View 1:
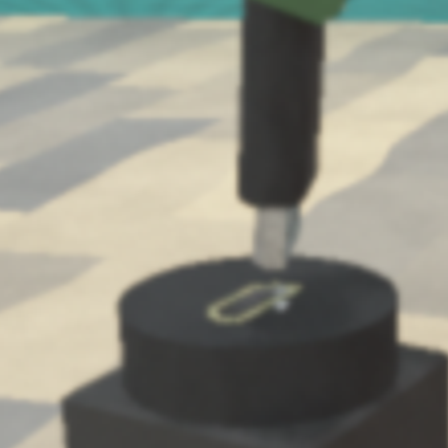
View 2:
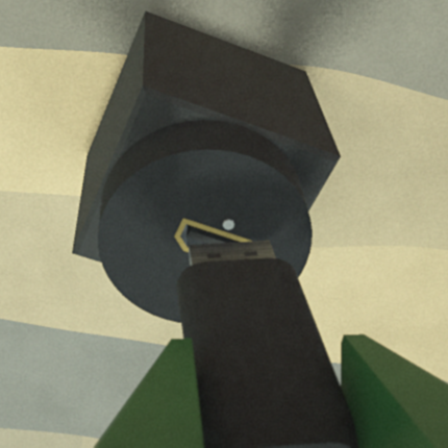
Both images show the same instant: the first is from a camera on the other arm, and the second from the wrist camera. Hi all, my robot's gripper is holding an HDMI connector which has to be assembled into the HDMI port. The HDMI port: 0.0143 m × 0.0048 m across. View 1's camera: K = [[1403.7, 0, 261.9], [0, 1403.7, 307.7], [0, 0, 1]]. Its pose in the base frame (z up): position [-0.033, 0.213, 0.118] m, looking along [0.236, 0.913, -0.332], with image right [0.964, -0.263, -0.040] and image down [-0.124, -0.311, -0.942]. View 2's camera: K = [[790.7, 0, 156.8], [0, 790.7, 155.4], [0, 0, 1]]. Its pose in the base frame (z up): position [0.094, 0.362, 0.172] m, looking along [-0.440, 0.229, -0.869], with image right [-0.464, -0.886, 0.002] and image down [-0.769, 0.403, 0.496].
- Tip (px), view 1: [275, 250]
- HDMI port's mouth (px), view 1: [250, 301]
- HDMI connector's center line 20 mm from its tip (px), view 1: [281, 107]
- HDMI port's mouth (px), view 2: [217, 245]
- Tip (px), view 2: [228, 252]
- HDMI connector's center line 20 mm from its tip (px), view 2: [247, 322]
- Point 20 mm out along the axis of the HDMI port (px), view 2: [225, 318]
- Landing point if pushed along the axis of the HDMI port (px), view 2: [225, 226]
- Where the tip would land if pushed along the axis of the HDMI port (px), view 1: [277, 305]
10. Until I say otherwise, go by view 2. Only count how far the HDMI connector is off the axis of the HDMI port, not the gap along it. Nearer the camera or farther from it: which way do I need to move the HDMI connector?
Farther from it.
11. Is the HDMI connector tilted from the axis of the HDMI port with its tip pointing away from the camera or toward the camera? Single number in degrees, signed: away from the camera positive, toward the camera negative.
5
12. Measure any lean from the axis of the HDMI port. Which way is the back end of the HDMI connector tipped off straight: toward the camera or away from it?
The back end is tipped toward the camera.
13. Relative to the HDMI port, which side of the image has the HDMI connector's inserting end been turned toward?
Left
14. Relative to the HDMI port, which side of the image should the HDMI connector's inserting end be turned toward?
Right
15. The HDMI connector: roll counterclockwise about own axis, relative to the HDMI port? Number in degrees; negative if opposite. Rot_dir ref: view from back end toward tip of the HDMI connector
23
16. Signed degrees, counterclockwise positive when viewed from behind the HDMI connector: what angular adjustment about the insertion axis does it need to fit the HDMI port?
-23
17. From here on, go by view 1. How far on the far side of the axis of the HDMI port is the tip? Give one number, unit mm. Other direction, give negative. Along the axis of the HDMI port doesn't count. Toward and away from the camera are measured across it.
-2.3
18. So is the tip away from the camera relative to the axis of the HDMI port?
No
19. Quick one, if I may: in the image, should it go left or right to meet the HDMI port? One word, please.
left
